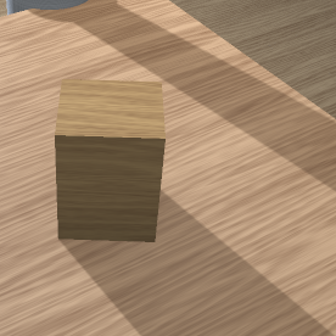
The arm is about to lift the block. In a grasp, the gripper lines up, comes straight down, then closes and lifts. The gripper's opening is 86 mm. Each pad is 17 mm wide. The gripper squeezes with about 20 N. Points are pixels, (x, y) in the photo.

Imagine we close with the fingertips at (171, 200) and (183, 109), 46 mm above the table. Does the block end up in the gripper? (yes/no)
no
